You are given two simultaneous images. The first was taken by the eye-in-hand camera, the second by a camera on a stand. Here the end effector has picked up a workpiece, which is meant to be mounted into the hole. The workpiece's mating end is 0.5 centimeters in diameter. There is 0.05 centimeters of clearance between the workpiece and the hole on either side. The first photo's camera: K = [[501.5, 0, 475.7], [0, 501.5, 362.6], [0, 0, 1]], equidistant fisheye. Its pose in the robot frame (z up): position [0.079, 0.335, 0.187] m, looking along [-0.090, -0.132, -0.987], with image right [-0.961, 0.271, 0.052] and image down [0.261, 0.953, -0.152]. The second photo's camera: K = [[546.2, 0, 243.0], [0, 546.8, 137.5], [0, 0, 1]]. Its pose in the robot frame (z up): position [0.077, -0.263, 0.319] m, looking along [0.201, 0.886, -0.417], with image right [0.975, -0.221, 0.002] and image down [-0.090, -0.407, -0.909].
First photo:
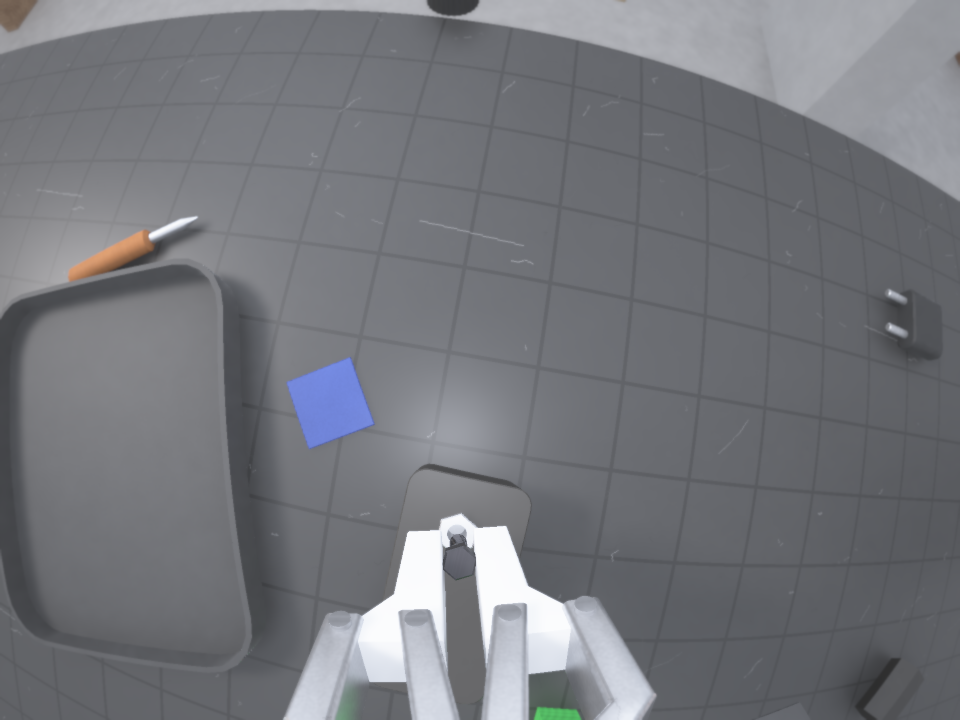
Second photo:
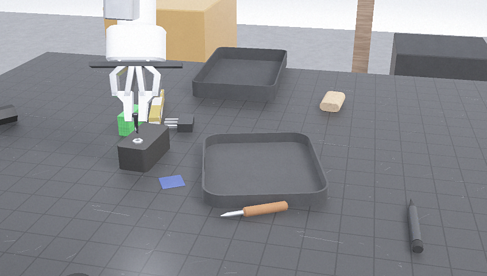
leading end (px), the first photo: (458, 541)
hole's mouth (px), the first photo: (457, 534)
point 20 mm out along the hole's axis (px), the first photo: (458, 547)
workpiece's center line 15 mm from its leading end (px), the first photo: (458, 553)
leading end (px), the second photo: (136, 133)
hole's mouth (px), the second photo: (137, 140)
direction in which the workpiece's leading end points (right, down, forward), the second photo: [0.00, 0.91, 0.42]
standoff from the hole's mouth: 10 mm
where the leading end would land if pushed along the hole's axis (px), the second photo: (137, 140)
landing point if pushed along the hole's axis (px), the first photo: (457, 535)

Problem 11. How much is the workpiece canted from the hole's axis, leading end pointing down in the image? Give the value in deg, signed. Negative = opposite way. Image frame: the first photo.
0
